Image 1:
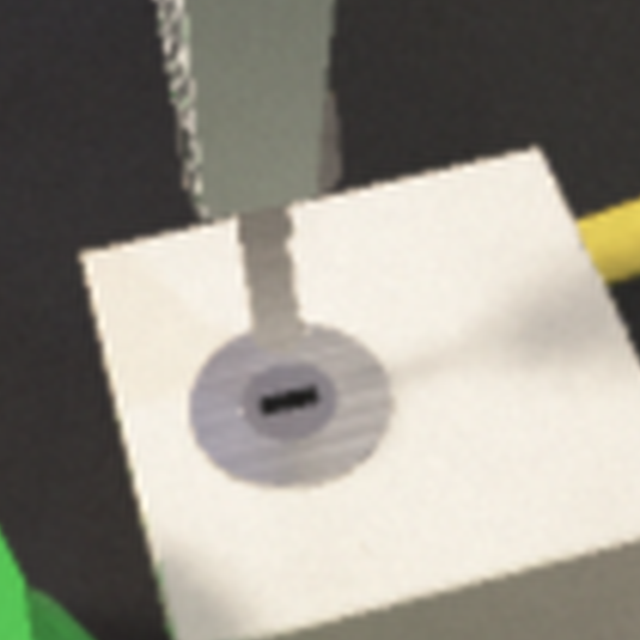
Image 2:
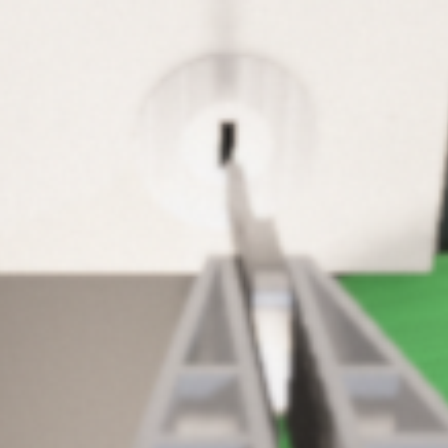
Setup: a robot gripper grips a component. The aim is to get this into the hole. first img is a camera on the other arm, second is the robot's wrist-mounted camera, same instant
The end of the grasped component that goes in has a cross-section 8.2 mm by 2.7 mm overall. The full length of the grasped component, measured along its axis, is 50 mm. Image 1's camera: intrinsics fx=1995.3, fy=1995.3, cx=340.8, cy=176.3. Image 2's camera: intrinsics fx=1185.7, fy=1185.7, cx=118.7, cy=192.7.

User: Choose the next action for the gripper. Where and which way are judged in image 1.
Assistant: It's lined up and straight, so guide it straight in.
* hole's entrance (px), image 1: (289, 400)
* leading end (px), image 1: (283, 346)
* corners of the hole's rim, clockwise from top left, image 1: (257, 399), (315, 384), (321, 402), (262, 417)
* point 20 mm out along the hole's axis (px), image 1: (279, 314)
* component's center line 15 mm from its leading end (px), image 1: (275, 276)
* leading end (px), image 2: (233, 175)
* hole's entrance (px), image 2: (227, 144)
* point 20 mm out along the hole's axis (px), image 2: (238, 197)
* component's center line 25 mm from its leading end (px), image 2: (248, 252)
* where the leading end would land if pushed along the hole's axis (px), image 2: (226, 143)
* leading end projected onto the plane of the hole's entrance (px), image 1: (290, 399)
